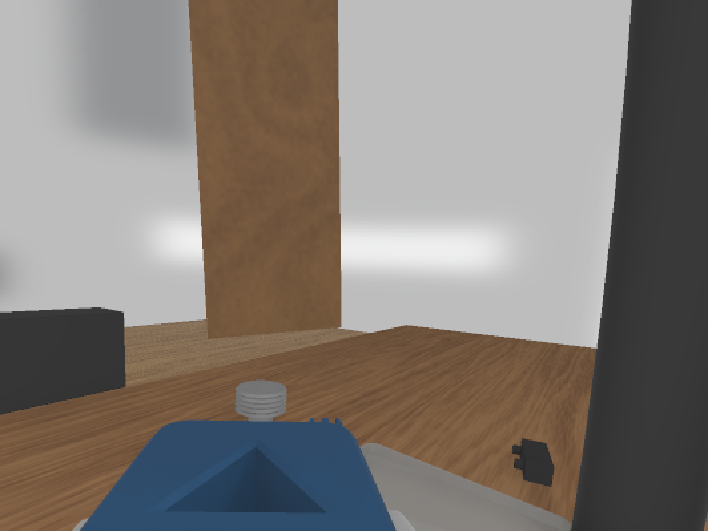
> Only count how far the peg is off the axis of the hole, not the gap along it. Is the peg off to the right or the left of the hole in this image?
The right
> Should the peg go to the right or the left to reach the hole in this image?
The left
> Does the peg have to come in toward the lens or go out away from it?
in
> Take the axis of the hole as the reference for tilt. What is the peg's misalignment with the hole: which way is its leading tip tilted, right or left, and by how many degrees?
Right, 3 degrees
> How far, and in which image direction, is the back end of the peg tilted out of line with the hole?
3° to the left
